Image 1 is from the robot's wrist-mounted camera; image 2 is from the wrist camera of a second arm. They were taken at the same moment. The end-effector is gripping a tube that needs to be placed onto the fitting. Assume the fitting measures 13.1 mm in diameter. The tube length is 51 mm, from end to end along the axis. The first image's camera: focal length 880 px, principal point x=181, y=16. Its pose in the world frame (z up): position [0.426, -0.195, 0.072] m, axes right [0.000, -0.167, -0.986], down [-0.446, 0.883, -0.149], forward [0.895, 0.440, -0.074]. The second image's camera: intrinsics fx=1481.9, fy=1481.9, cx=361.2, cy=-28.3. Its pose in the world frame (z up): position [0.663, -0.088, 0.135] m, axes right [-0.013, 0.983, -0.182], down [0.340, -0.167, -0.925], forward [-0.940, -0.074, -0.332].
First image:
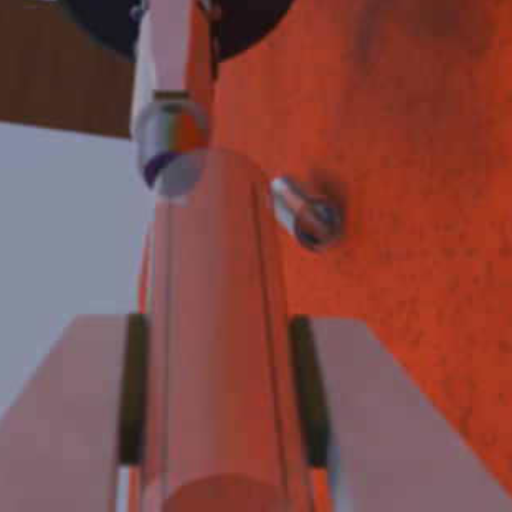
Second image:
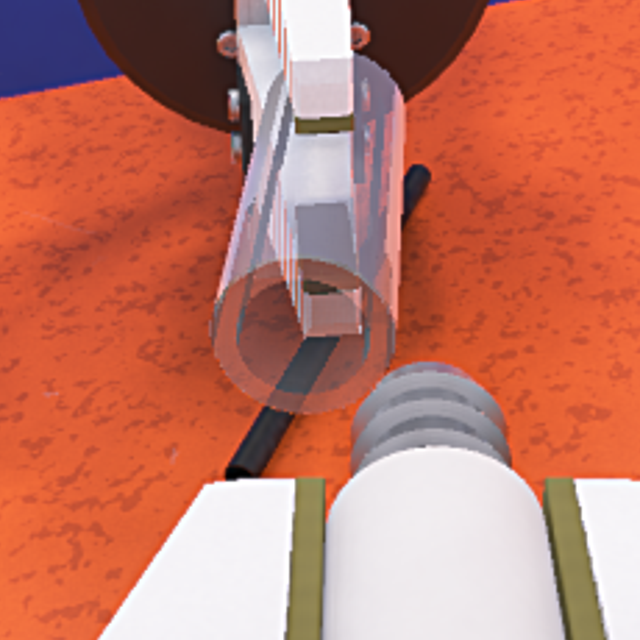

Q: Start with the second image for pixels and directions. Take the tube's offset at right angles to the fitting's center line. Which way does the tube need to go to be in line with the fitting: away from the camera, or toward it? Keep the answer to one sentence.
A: It needs to go toward the camera.
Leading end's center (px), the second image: x=302, y=337
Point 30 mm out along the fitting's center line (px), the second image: x=415, y=232
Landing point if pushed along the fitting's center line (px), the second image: x=293, y=480
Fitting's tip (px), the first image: x=171, y=174
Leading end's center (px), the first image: x=212, y=195
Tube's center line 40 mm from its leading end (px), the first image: x=221, y=421
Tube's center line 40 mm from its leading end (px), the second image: x=329, y=153
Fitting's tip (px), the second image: x=427, y=412
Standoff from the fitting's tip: 21.4 mm
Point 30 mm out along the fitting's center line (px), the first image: x=168, y=291
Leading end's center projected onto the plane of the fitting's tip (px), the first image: x=209, y=121
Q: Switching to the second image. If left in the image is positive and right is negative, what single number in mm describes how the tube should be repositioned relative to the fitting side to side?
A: -11.4 mm
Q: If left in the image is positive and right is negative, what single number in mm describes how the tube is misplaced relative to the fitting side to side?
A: +11.4 mm
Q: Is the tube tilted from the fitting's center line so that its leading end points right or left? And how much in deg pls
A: Left, 3 deg
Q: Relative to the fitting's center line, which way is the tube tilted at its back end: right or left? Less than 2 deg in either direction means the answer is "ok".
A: Right
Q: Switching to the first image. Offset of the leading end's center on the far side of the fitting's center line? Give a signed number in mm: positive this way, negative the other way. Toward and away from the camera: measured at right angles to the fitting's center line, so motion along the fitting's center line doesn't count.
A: -11.4
